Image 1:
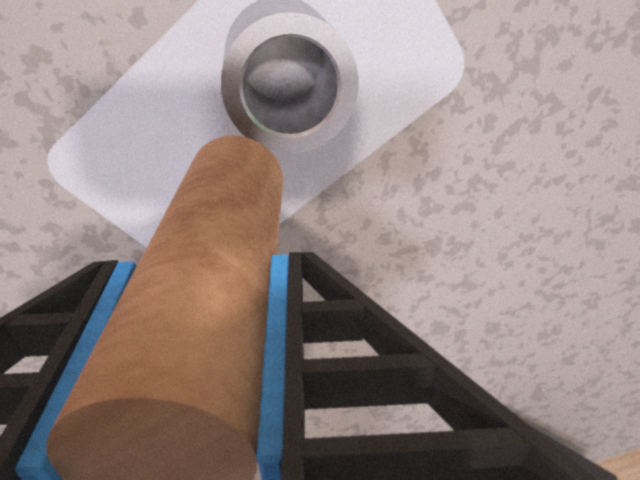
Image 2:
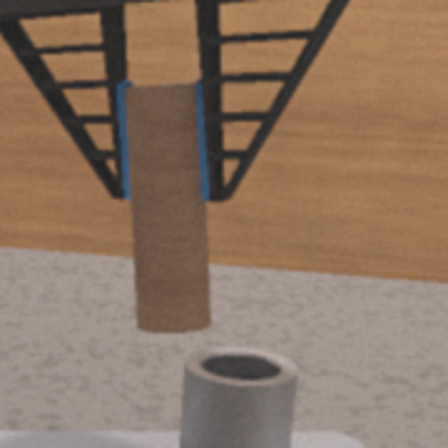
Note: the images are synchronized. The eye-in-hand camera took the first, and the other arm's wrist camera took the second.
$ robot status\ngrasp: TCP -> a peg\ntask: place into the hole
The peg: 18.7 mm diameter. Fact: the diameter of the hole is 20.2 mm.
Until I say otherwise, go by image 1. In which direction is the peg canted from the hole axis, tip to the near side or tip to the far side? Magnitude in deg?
Far side, 1 deg
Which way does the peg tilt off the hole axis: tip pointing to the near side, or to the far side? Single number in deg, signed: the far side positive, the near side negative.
+1
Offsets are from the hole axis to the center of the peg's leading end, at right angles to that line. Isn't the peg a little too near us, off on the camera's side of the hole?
No
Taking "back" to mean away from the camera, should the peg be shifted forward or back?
forward
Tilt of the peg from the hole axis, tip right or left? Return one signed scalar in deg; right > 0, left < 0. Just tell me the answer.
+7
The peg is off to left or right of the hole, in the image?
Left
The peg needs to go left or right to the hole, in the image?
Right
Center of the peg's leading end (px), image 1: x=237, y=179
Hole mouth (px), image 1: x=291, y=89
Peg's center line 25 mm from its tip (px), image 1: x=216, y=249
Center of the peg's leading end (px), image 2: x=173, y=324
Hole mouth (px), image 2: x=240, y=365
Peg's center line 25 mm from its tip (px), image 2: x=169, y=226
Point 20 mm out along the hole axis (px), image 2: x=246, y=291
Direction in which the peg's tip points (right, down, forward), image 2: [0.06, 0.98, 0.21]
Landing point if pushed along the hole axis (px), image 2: x=171, y=369
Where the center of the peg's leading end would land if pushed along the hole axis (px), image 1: x=237, y=155
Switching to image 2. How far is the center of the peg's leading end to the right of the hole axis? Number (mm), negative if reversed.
-18
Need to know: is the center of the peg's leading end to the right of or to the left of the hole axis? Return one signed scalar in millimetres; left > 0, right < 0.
+18
